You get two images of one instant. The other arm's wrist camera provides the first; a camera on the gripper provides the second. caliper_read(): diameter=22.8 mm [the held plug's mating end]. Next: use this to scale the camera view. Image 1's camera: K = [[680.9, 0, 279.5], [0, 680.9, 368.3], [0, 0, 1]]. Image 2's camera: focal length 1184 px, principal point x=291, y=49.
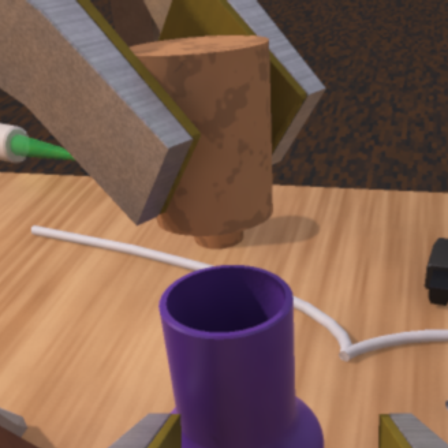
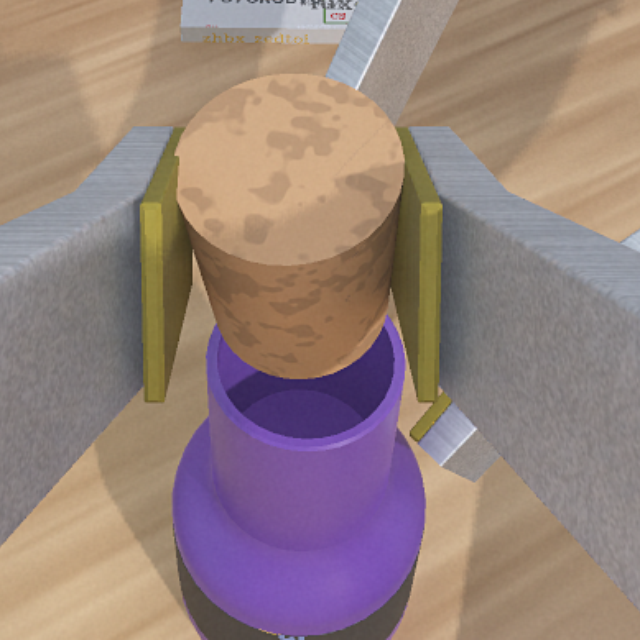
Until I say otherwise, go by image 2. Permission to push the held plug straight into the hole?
Not yet. Tilt the held plug's top 4° to the right and 6° away from the viewer, pivoting on its leading end. Move the held plug 1.0 mm to the right and 2.1 mm away from the viewer. Then guide it straight in.
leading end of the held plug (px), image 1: x=215, y=215
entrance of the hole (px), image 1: x=226, y=297
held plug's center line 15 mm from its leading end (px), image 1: x=205, y=131
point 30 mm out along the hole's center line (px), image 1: x=212, y=149
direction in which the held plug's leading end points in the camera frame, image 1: [0.06, 0.85, 0.52]
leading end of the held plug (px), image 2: x=300, y=296
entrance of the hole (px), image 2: x=305, y=356
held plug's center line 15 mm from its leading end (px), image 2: x=294, y=232
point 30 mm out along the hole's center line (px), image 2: x=312, y=216
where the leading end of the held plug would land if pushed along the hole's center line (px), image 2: x=297, y=370
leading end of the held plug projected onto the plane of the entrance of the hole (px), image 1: x=222, y=292
